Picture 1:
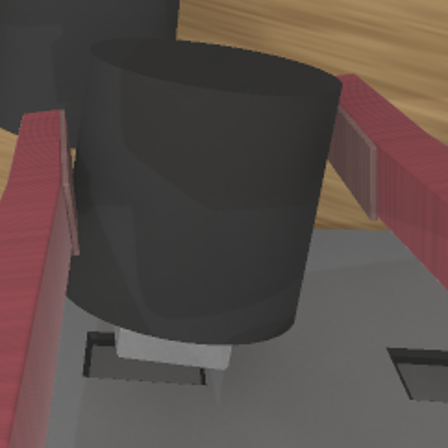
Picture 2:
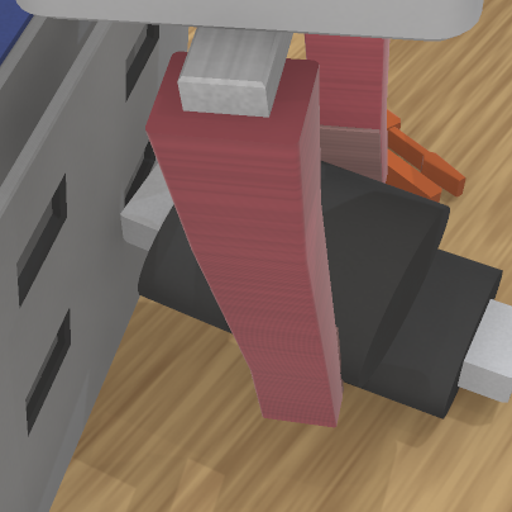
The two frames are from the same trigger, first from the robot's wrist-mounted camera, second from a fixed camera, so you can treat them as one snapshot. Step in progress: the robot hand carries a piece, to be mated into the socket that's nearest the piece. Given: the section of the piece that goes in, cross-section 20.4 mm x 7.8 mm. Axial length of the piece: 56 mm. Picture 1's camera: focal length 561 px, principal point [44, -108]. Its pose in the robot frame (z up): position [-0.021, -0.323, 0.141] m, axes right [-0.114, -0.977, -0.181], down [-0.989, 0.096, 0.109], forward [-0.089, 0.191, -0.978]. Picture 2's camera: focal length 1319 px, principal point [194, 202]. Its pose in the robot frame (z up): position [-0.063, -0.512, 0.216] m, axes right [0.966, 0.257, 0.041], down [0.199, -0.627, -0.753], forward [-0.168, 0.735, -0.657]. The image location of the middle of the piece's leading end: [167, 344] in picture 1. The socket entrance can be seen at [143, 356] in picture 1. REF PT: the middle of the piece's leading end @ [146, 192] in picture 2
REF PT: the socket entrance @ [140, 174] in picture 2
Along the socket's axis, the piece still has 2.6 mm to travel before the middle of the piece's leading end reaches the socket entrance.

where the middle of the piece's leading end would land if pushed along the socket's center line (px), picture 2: [134, 190]
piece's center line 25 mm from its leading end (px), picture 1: [187, 225]
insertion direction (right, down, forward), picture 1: [0.11, 0.99, 0.09]

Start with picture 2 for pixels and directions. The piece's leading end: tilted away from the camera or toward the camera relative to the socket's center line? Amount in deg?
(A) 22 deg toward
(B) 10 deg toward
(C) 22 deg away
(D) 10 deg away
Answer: D

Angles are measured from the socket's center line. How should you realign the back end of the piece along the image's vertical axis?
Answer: Tilt it up

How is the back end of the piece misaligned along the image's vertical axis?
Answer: Tilted down
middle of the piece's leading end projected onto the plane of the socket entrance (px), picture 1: [168, 356]
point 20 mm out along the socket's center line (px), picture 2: [235, 194]

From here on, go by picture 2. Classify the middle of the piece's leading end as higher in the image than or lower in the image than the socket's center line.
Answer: lower

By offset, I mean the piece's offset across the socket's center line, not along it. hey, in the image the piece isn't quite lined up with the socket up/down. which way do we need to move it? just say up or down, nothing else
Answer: up
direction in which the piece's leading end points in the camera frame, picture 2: [-0.88, -0.34, 0.34]
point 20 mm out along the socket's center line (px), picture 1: [132, 259]

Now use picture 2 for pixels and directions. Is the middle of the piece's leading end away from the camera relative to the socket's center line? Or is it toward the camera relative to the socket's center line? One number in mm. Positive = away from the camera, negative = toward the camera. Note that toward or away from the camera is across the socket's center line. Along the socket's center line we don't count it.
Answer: -3.4
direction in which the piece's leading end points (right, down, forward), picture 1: [-0.12, 0.98, 0.14]

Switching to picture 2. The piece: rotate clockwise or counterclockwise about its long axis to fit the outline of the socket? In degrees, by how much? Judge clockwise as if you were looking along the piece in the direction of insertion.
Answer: 9 deg clockwise

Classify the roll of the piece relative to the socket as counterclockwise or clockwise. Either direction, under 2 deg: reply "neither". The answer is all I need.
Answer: counterclockwise
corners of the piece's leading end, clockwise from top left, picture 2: [168, 148], [170, 173], [123, 237], [120, 213]
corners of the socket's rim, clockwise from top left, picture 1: [91, 335], [197, 340], [200, 380], [87, 372]
